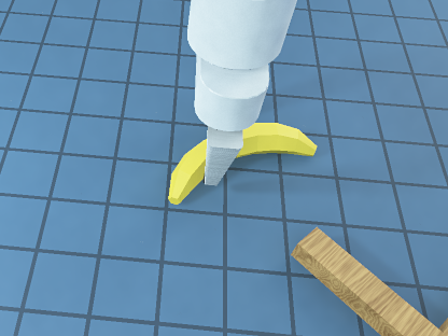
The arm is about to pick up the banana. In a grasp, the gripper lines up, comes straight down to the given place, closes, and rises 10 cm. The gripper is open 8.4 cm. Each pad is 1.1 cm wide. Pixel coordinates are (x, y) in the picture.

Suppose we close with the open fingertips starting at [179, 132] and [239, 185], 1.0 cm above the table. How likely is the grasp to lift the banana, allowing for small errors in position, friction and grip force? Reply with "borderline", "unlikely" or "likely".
likely
